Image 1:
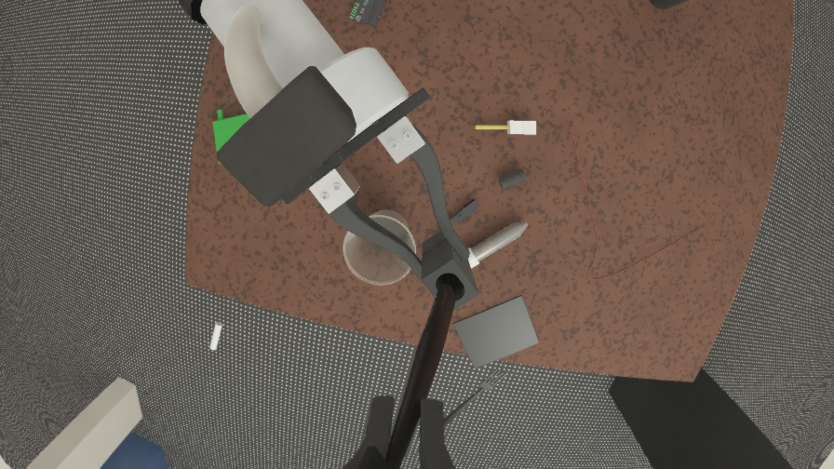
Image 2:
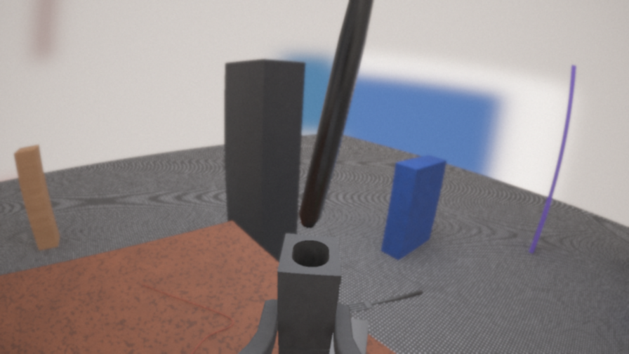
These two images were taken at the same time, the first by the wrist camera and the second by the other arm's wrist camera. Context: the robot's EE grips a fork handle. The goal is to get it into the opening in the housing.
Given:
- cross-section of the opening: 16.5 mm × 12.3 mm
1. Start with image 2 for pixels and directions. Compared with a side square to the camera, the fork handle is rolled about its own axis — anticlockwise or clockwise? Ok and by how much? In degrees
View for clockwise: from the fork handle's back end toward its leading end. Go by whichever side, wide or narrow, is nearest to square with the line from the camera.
Clockwise, 6 degrees
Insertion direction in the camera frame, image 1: [0.04, -0.26, 0.96]
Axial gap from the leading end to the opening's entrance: 0.014 m

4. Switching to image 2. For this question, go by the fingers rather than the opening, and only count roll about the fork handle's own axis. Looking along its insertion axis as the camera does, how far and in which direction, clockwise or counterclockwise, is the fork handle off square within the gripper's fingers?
It's 29° counterclockwise off square in the fingers.

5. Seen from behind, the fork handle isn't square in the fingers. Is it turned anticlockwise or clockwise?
anticlockwise

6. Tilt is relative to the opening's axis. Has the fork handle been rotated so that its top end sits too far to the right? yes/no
yes
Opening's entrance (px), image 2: [310, 252]
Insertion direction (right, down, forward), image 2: [-0.06, 0.95, 0.31]
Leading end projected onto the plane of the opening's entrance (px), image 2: [306, 260]

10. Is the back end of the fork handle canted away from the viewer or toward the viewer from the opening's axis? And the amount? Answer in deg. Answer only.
Toward, 5 degrees
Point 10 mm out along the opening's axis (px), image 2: [312, 226]
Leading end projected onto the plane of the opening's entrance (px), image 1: [447, 279]
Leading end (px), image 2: [308, 222]
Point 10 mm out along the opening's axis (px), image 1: [451, 295]

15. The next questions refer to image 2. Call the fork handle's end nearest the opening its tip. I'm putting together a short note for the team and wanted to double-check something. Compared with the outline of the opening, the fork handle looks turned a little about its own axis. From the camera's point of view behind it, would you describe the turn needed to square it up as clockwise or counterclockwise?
Counterclockwise

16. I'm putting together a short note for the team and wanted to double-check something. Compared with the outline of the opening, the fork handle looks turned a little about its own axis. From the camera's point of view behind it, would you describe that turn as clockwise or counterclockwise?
Clockwise

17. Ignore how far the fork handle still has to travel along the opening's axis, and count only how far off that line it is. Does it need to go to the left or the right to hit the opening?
right
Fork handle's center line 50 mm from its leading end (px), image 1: [430, 350]
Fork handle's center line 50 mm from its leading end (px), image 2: [350, 48]
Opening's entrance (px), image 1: [450, 287]

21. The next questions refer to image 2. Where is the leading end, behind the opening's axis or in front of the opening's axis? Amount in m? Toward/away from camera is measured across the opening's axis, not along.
In front, 0.005 m

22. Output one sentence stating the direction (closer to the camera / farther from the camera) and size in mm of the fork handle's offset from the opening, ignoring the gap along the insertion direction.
The fork handle is 5 mm closer to the camera.
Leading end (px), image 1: [448, 290]

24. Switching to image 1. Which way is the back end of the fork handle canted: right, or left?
It's canted left.

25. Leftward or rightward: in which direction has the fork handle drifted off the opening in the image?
Leftward

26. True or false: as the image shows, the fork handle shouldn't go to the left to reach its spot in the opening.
True
